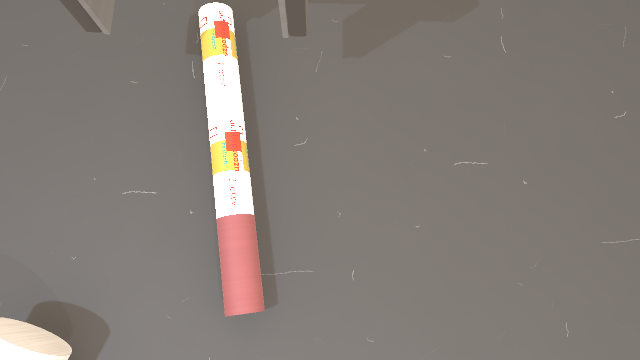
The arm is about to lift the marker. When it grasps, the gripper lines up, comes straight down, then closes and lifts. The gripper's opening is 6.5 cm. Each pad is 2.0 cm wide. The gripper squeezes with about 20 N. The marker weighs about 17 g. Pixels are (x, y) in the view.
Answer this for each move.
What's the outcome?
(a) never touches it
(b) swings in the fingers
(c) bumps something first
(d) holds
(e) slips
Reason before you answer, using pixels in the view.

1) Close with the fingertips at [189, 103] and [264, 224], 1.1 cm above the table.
Way in: a finger hits the marker at [244, 236].
Answer: c
